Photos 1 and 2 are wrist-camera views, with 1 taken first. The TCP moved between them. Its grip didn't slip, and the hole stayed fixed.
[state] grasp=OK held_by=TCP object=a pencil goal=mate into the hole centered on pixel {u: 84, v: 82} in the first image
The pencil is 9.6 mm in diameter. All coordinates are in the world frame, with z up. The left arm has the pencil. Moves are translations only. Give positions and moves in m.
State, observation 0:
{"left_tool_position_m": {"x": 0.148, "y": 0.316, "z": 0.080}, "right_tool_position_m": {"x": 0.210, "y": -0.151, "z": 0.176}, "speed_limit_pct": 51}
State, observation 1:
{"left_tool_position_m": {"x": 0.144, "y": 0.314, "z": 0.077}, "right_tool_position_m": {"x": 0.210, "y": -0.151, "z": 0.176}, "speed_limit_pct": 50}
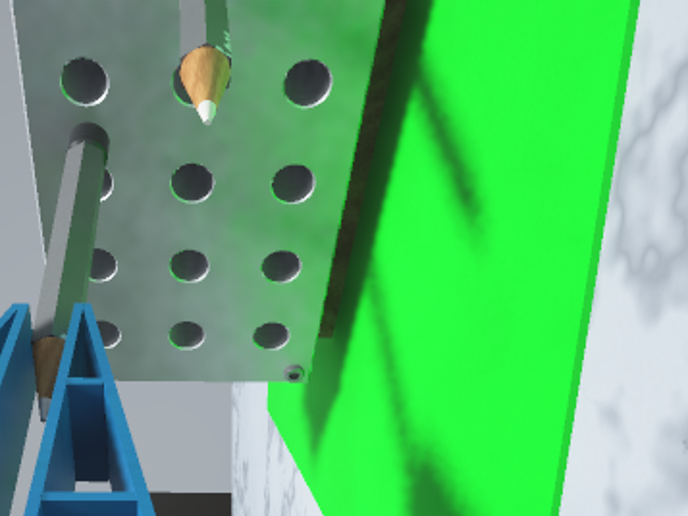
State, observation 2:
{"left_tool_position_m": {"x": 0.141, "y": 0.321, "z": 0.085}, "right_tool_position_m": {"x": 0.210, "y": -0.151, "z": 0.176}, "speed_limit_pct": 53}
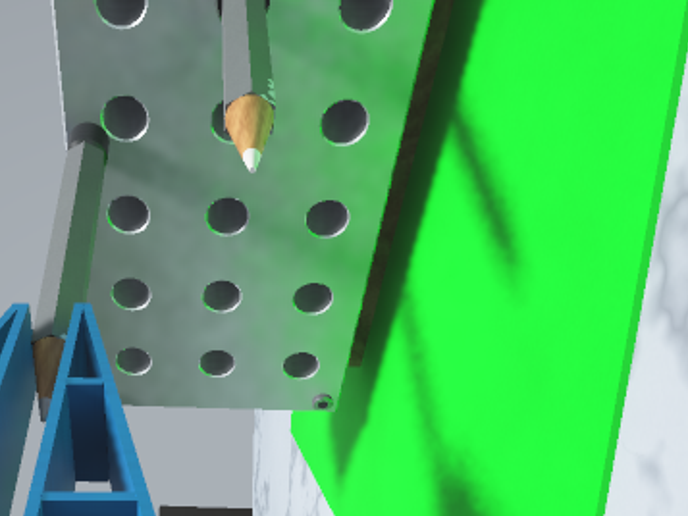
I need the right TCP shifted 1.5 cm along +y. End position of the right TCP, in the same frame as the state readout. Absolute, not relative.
{"x": 0.210, "y": -0.136, "z": 0.176}
